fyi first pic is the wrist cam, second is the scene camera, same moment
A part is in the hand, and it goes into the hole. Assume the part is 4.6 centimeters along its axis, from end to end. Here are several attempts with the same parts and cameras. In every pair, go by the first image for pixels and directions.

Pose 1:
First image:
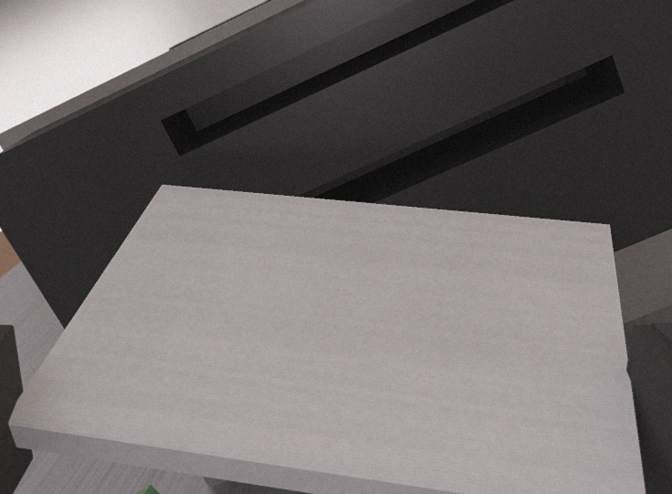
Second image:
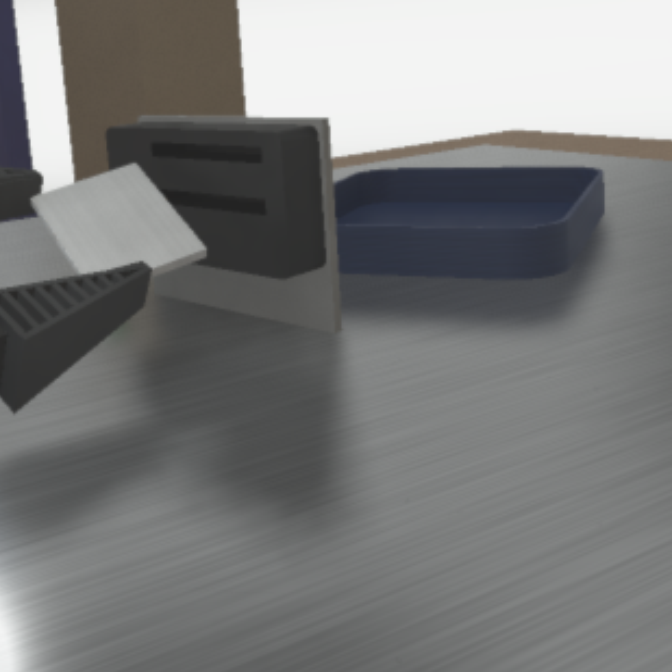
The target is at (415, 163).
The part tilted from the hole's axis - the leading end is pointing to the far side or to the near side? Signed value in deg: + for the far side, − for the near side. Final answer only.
-12.7
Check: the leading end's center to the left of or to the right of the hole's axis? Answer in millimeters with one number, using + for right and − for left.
-8.0
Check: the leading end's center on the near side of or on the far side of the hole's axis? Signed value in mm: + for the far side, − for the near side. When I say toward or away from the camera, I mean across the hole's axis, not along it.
1.7
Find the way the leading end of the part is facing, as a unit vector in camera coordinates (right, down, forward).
[0.20, -0.59, 0.78]
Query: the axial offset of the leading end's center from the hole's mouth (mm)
12.7

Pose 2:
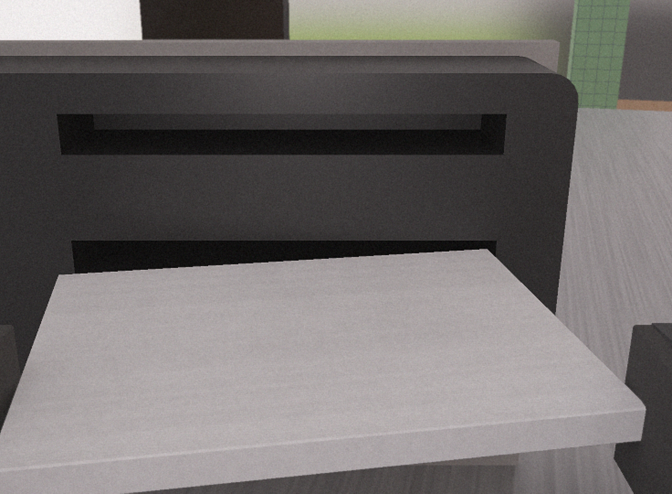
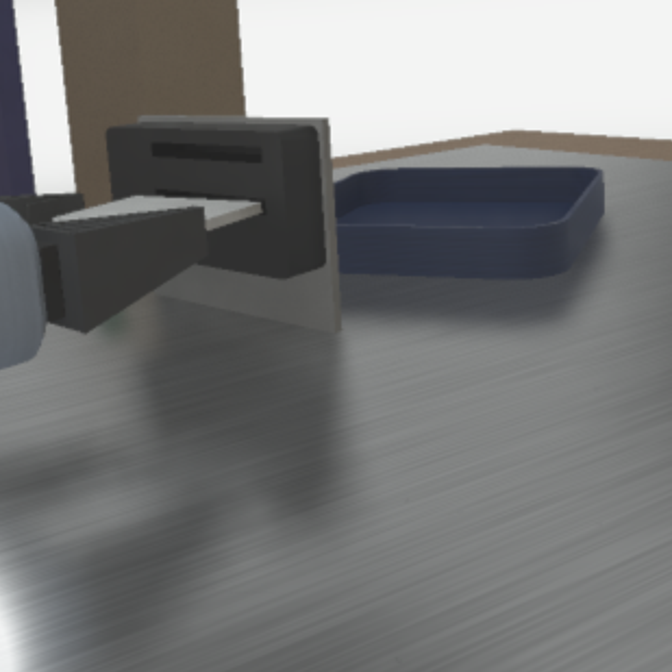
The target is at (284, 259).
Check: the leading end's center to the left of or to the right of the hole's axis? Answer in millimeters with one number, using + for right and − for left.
-0.1
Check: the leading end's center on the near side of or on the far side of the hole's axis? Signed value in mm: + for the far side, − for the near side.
0.1
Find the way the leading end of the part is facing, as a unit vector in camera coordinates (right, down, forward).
[-0.17, -0.35, 0.92]
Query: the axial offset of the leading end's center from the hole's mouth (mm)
5.8

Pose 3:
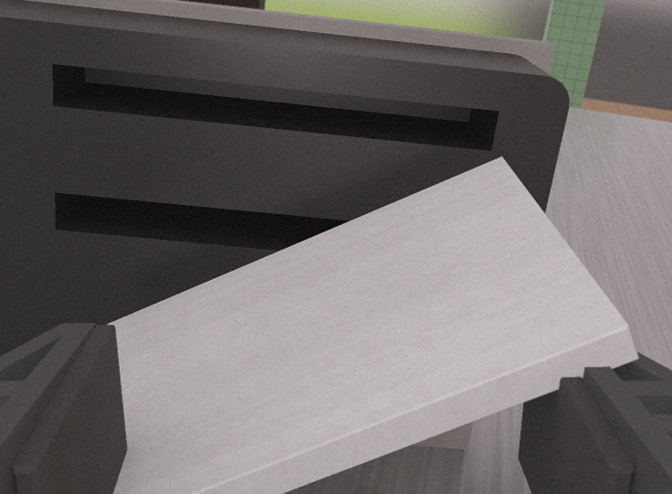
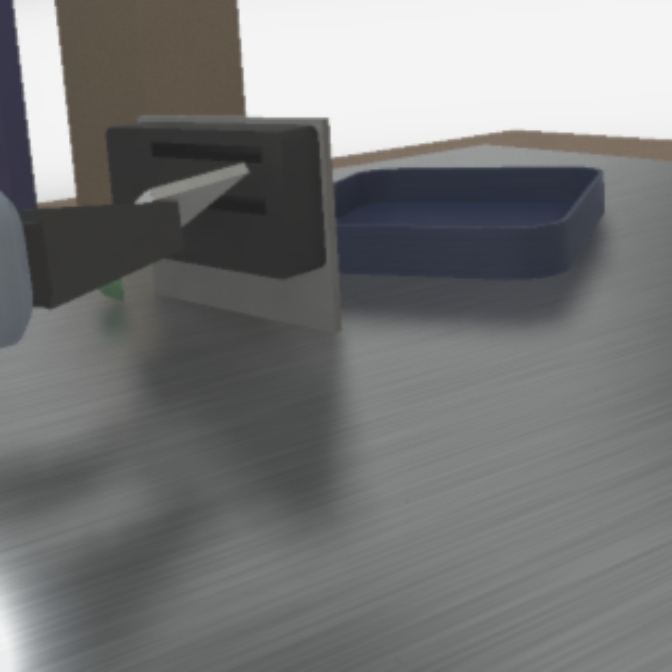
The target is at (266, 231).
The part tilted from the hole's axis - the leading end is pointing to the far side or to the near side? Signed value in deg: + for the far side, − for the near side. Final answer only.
-3.0
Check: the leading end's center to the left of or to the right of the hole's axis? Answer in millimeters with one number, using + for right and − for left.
5.7
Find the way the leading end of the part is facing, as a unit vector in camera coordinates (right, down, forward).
[-0.05, -0.43, 0.90]
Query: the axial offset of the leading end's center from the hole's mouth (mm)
8.4

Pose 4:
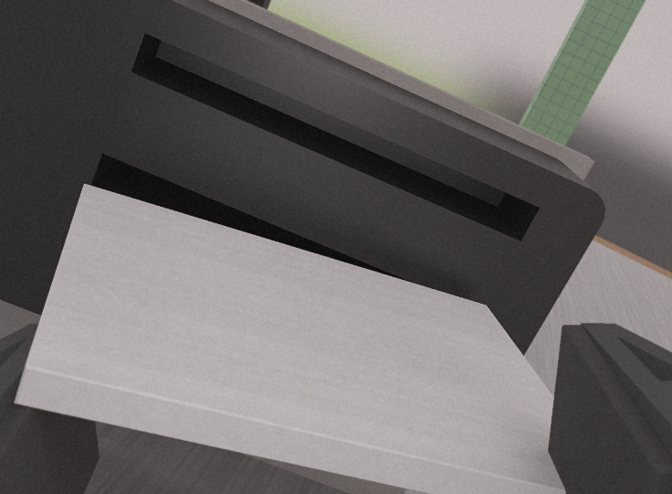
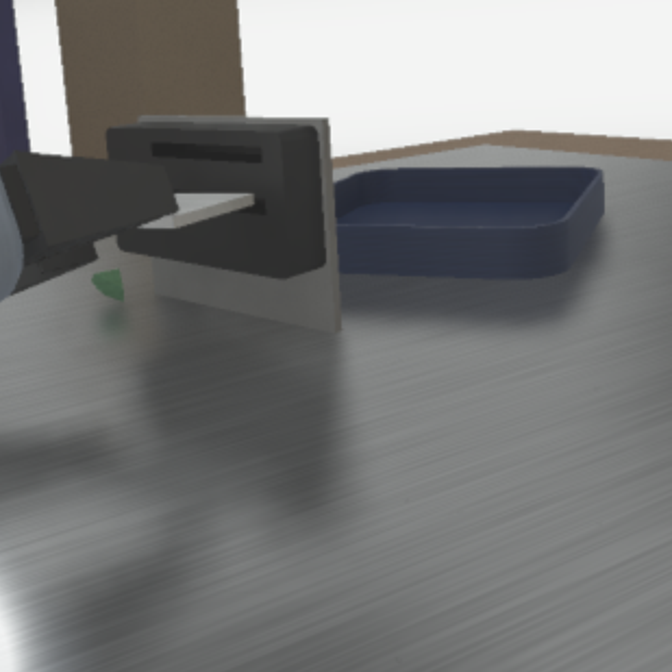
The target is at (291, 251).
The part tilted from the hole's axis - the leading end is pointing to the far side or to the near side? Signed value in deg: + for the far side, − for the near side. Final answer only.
-2.8
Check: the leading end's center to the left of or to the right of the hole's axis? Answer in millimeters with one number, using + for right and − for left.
0.8
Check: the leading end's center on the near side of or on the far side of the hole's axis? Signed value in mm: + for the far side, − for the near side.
-2.4
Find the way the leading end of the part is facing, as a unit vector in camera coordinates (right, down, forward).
[-0.16, -0.40, 0.90]
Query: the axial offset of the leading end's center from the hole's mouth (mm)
9.9

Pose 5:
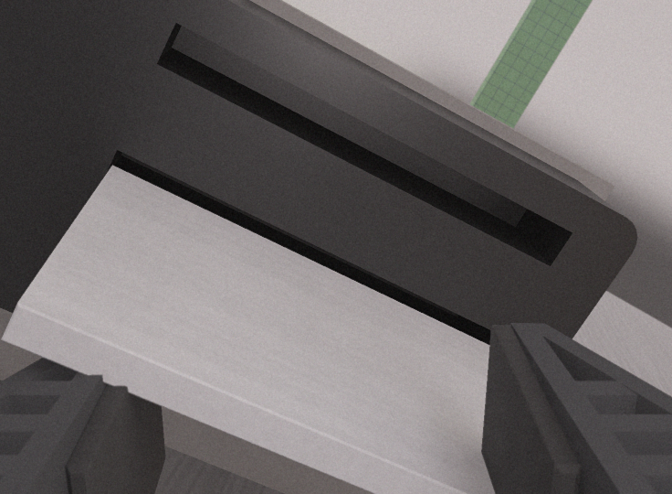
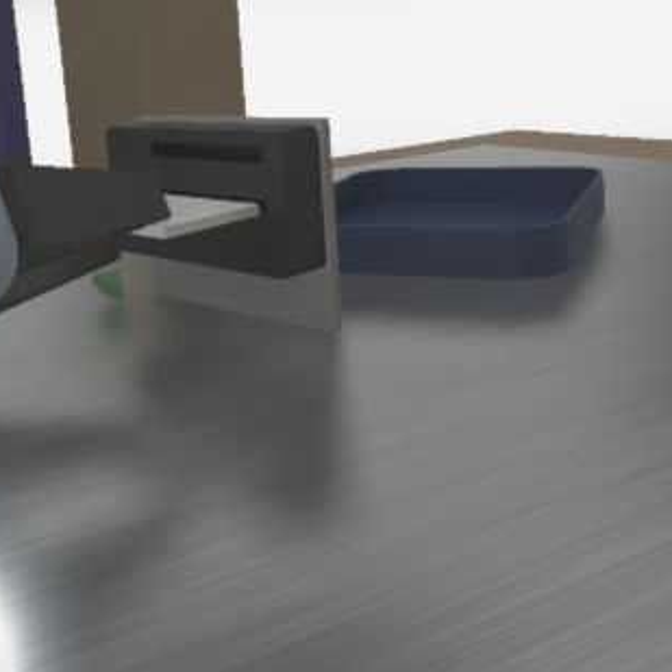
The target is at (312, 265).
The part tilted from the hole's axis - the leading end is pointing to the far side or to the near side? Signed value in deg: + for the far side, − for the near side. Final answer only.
0.0
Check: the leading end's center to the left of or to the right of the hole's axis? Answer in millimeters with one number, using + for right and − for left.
-1.0
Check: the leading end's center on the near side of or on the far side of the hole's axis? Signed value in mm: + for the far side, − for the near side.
0.2
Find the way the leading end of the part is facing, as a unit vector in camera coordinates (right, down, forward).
[-0.07, -0.35, 0.93]
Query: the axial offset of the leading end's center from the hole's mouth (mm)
1.4

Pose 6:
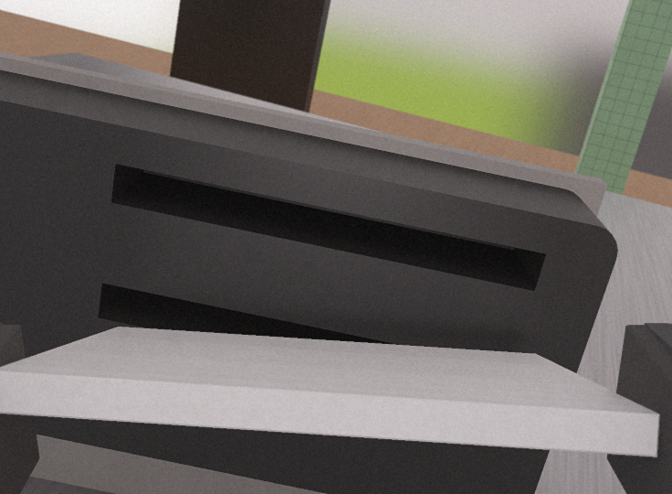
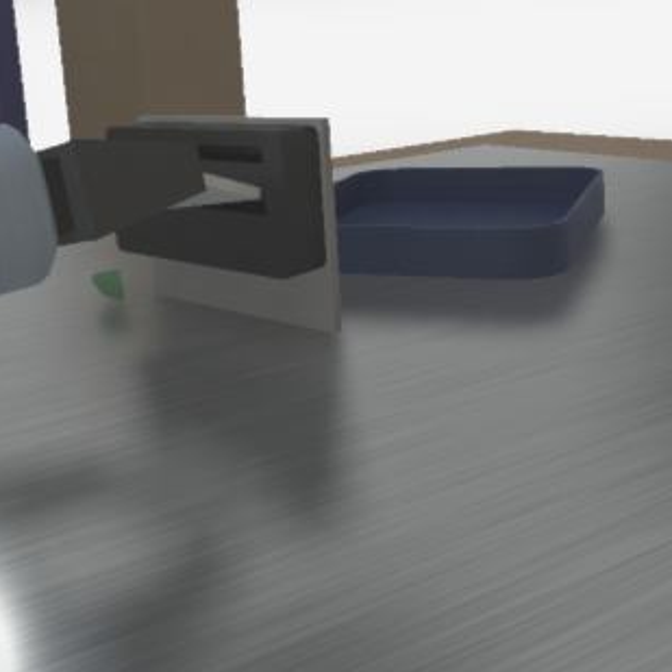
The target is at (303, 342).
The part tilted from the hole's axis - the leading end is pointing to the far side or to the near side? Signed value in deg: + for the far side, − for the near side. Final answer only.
20.2
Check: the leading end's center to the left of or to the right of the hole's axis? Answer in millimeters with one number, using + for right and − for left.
3.7
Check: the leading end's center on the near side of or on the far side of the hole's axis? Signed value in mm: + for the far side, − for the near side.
-1.4
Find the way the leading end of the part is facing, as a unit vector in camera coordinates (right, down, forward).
[0.01, 0.01, 1.00]
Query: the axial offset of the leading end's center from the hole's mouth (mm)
5.2
